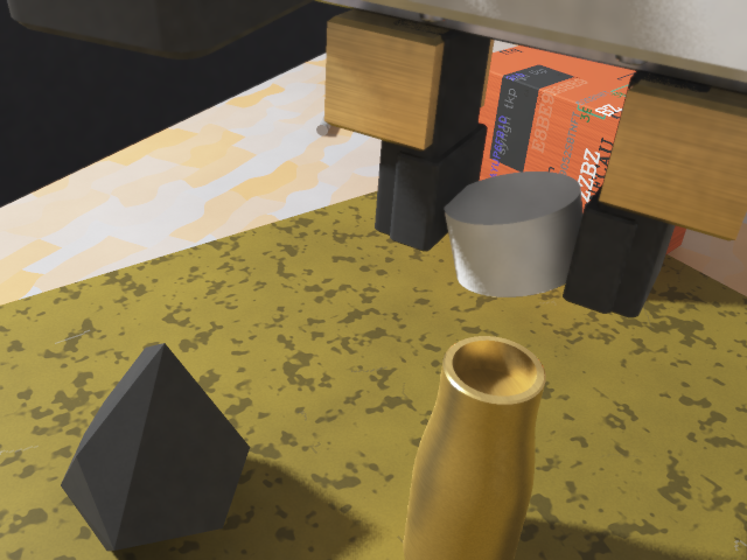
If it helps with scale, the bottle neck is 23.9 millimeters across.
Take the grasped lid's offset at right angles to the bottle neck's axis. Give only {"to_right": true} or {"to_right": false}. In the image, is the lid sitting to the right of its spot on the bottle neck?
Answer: {"to_right": true}

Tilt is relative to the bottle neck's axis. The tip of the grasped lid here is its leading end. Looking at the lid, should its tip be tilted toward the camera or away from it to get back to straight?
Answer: away

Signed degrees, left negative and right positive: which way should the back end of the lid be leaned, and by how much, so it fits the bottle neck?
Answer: +17°

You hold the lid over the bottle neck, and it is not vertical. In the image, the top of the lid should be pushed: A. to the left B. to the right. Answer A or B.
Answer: B

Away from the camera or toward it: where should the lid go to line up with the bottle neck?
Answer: Toward it

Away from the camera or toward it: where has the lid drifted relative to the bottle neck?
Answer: Away from it
